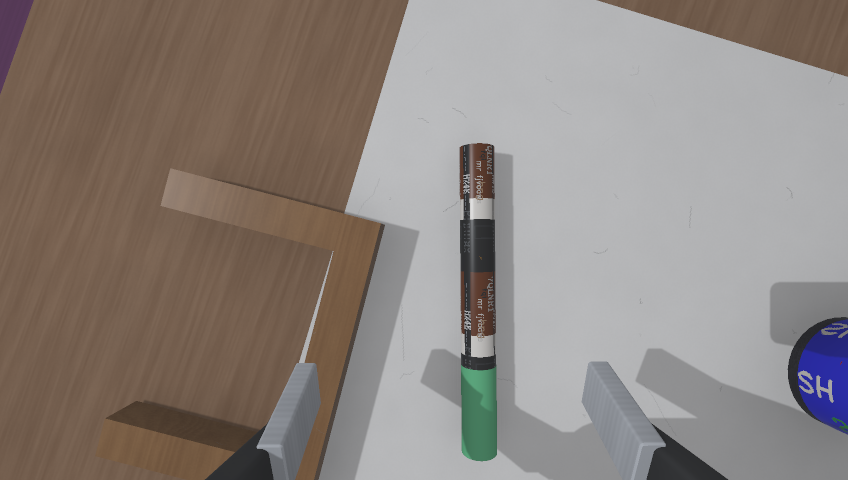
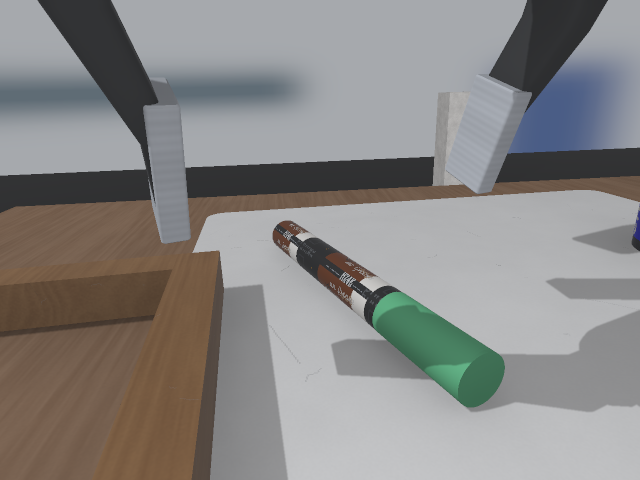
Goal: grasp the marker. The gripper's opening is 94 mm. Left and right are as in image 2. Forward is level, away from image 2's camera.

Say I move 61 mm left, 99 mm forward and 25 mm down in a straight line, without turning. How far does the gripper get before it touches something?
All the way
